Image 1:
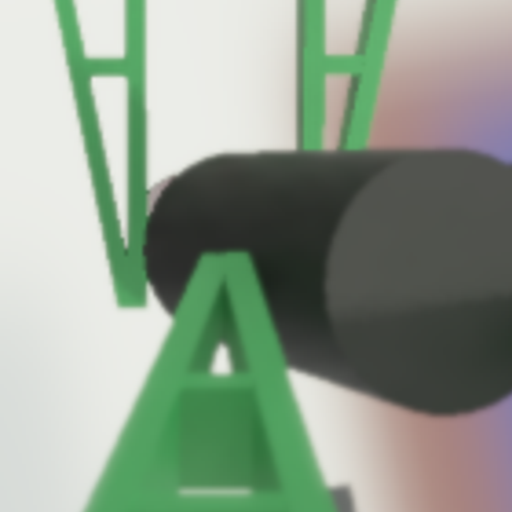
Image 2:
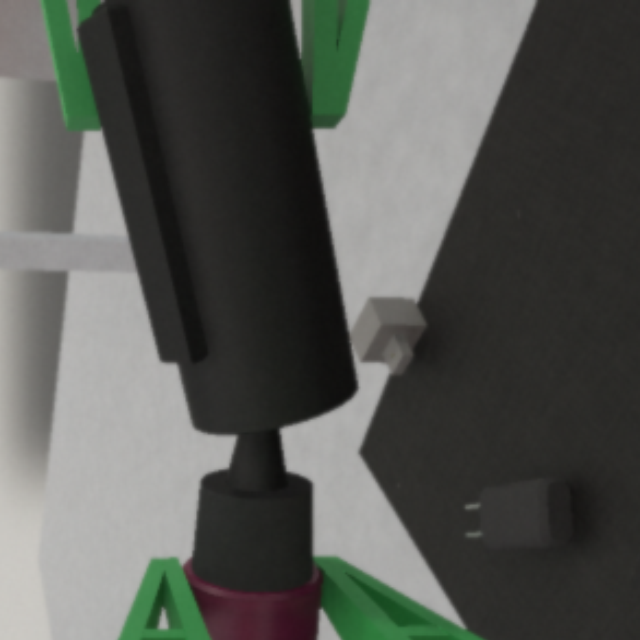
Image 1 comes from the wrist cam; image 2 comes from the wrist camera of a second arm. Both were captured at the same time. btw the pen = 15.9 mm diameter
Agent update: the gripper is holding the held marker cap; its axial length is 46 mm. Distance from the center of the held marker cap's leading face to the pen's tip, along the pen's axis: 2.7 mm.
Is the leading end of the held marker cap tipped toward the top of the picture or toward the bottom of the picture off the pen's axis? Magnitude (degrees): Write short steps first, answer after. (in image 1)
Leading end at (234, 247)
30 mm back along its center line: (357, 267)
If it were straight, that would be at (265, 273)
The difference has a component of 5.1 px toward the top of the picture
At about 11.82 px/mm, that's 5.1 / 11.82 = 0.4 mm
Its tail end leans asin(0.4 / 30) = 1° that way, so its leading end points toward the bottom of the picture
=> 1° down
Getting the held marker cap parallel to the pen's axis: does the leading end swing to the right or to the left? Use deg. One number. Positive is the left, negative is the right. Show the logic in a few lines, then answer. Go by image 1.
Leading end at (234, 247)
30 mm back along its center line: (357, 267)
If it were straight, that would be at (265, 273)
The difference has a component of 93.4 px to the right
At about 11.83 px/mm, that's 93.4 / 11.83 = 7.9 mm
Its tail end leans asin(7.9 / 30) = 15° that way, so its leading end points to the left
=> -15
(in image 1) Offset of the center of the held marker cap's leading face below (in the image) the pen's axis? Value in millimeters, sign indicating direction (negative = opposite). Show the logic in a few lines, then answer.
Leading end at (234, 247), pen at (240, 278)
Gap along the axis ≈ 2.7 mm
Pushed straight on, it lands at (232, 246)
Its miss has a component of 32.4 px toward the top of the picture
Scale that way ≈ 9.44 px/mm
Offset = 32.4 / 9.44 = 3.4 mm
=> -3.4
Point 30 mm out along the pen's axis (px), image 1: (272, 310)
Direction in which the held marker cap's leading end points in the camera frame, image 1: [-0.27, -0.01, 0.96]
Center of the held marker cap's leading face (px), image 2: (273, 406)
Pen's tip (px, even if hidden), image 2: (260, 421)
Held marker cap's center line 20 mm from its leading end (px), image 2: (238, 239)
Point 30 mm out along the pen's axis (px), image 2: (275, 164)
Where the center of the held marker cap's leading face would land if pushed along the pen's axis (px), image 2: (272, 428)
